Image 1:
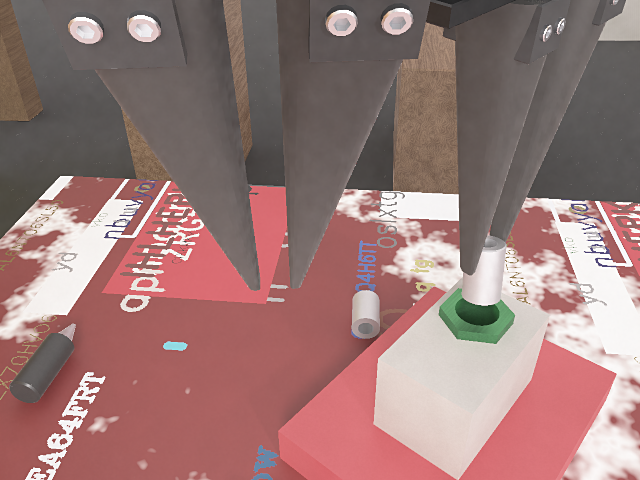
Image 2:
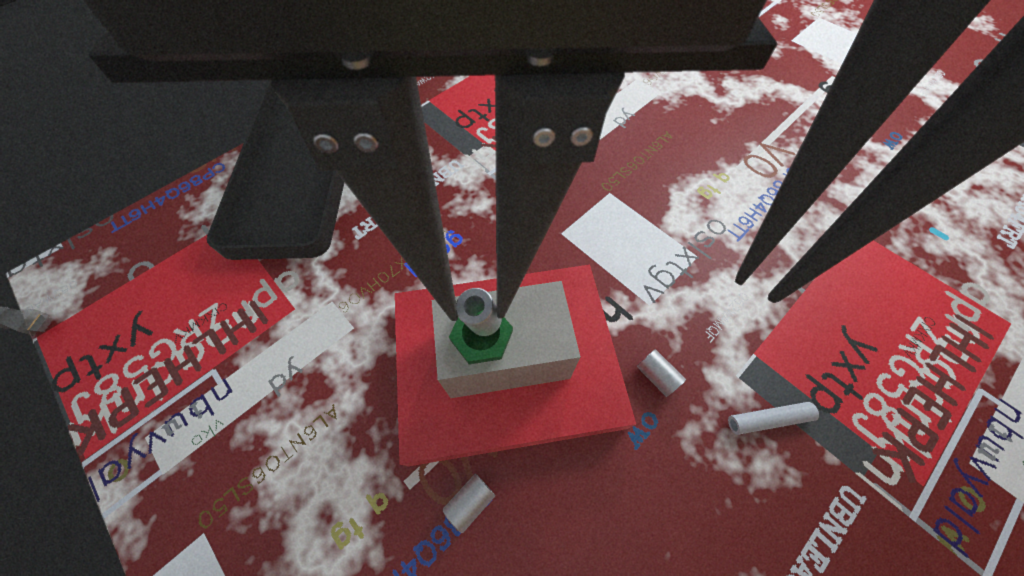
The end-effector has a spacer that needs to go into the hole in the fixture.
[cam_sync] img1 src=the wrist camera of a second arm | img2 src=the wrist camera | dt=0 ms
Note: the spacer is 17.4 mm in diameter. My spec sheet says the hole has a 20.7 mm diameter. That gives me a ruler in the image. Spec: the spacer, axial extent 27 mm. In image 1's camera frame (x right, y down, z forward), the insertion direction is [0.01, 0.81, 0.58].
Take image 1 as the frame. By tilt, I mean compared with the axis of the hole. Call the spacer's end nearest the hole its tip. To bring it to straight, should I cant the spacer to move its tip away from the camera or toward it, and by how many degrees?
Tip away from the camera, 10°
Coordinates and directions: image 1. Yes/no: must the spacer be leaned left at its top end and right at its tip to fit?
no
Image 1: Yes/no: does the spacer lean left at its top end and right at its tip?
yes
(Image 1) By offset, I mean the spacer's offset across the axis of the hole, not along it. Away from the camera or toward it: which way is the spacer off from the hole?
toward
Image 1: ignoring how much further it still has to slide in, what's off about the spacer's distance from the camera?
it's too close
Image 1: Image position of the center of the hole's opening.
[477, 310]
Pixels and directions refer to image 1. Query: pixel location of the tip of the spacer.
[481, 295]
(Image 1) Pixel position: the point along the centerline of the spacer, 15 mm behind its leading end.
[483, 266]
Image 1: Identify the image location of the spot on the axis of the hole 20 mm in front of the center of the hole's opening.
[483, 277]
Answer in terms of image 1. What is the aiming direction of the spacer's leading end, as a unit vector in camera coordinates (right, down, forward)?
[0.03, 0.91, 0.41]
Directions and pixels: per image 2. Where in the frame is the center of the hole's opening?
[480, 331]
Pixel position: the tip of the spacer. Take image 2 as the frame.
[484, 319]
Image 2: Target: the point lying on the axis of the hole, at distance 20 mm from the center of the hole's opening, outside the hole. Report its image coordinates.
[477, 317]
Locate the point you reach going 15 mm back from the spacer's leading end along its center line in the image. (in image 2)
[479, 312]
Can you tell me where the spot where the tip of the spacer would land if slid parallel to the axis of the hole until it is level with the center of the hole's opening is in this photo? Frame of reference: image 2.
[486, 328]
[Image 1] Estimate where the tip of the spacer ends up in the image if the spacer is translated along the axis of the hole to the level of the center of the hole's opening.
[477, 315]
